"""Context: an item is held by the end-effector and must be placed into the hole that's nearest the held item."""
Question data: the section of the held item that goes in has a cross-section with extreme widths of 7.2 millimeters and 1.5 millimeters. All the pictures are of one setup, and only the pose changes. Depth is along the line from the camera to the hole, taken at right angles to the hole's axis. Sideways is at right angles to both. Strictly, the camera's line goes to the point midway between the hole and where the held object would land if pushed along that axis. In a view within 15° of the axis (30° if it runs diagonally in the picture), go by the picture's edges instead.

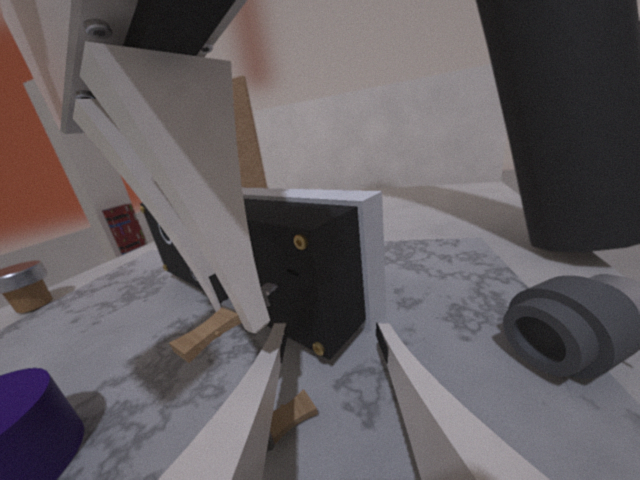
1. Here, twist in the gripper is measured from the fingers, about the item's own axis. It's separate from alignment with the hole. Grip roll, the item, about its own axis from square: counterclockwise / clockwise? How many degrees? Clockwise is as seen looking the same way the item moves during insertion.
7° clockwise

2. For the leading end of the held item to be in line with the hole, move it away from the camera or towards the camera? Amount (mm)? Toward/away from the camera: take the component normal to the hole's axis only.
1.8 mm away

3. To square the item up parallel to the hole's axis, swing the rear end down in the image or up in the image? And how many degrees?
3° up
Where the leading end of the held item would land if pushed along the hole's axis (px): (294, 271)
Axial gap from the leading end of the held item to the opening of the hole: 13.5 mm

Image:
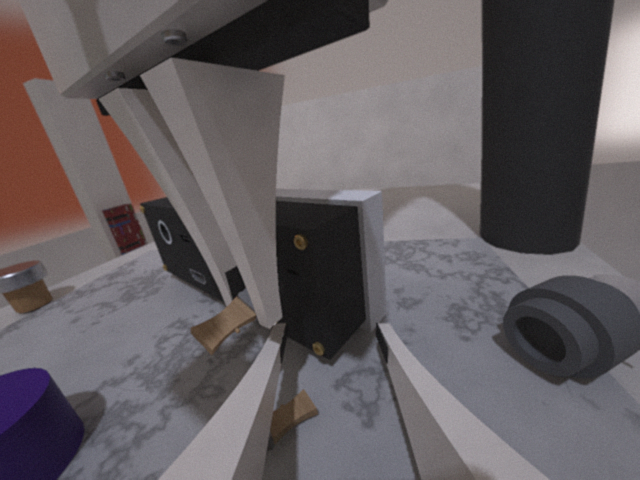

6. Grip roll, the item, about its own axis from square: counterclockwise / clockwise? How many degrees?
29° clockwise

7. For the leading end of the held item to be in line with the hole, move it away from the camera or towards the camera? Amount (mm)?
3.8 mm towards

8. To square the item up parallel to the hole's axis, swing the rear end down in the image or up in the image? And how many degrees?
3° up
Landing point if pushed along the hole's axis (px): (289, 276)
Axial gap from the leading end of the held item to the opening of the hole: 6.0 mm

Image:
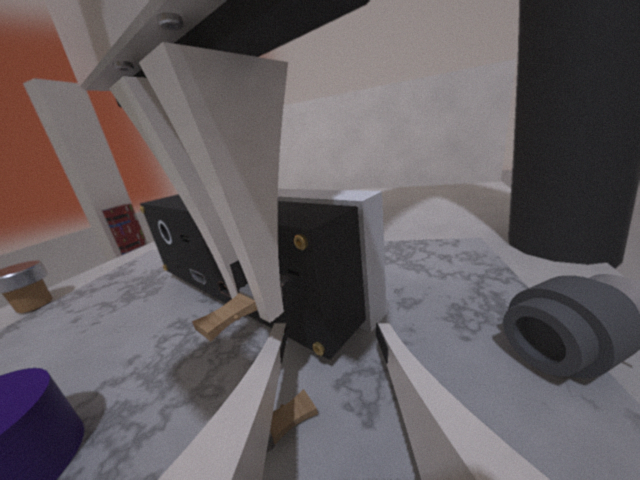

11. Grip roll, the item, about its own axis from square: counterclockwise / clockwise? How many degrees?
0°

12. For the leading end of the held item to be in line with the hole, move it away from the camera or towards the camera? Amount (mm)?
0.0 mm

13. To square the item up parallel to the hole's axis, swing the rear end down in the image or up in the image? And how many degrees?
0°
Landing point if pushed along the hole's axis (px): (293, 272)
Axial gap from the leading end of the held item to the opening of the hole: 4.4 mm

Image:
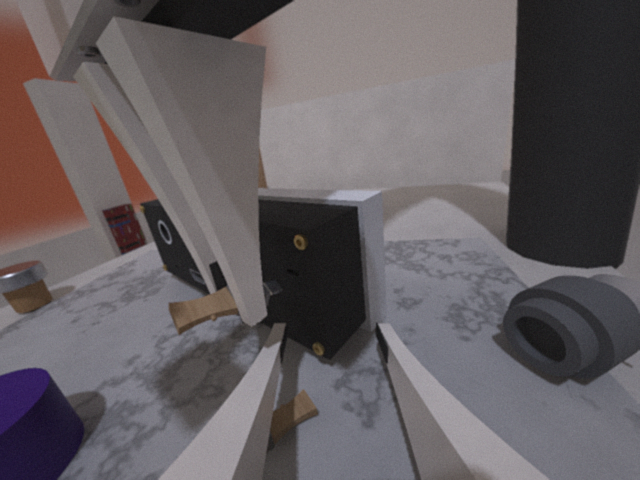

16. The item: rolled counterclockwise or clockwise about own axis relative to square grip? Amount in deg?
24° clockwise

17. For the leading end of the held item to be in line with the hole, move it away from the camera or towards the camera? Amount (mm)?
1.0 mm away

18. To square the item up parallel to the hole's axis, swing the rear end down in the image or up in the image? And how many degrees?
14° down
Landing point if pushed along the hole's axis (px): (295, 274)
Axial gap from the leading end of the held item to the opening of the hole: 10.8 mm

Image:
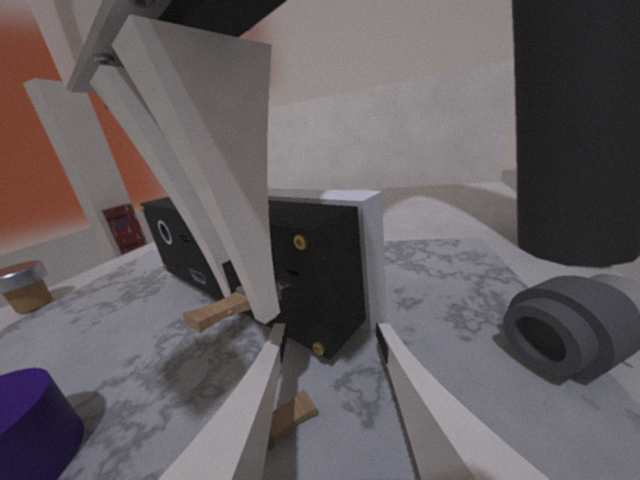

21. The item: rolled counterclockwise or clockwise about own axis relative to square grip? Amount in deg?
0°

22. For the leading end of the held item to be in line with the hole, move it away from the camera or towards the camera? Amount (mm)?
2.9 mm away

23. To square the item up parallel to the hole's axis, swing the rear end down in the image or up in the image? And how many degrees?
8° down
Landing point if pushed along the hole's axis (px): (298, 274)
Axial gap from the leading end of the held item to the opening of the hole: 7.8 mm

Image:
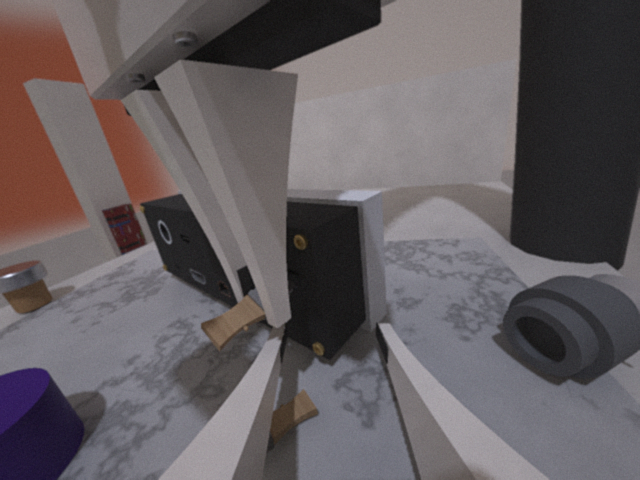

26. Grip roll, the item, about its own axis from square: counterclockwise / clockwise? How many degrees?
28° clockwise

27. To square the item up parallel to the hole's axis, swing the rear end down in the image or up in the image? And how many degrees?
0°
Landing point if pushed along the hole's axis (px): (296, 279)
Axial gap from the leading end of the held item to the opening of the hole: 2.7 mm

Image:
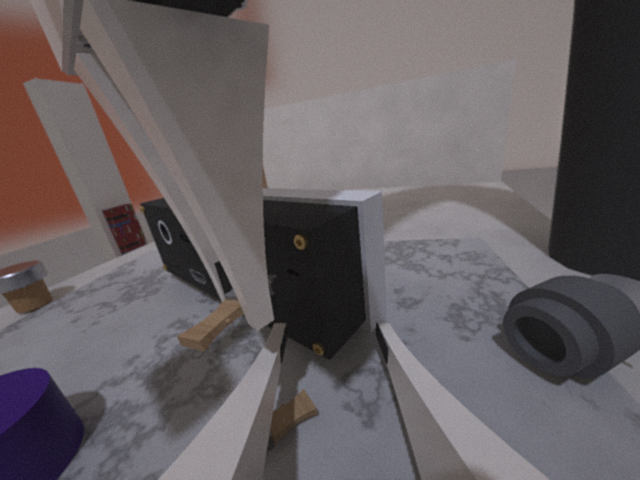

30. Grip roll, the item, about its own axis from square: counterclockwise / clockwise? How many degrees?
8° counterclockwise

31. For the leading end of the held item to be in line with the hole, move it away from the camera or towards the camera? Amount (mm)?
2.8 mm away

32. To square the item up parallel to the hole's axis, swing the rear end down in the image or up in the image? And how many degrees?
7° up
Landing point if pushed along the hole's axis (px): (292, 264)
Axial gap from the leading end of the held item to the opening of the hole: 12.0 mm

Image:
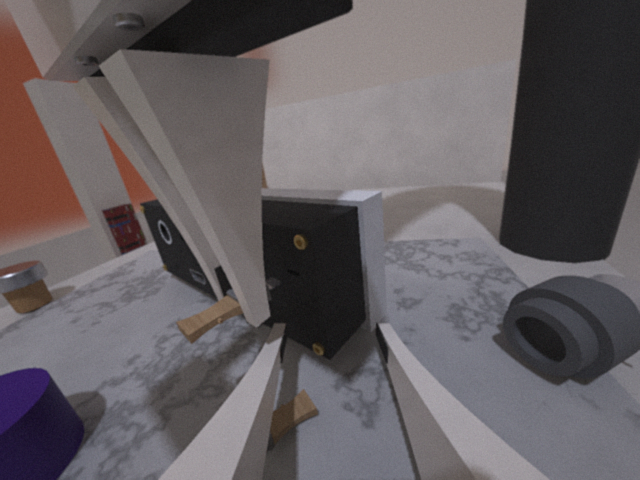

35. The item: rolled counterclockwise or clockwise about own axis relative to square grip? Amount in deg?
3° counterclockwise

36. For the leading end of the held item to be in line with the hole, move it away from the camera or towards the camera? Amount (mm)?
1.9 mm towards

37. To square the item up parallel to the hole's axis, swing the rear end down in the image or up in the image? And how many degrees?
2° down
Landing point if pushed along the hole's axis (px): (289, 271)
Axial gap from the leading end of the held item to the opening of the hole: 8.4 mm
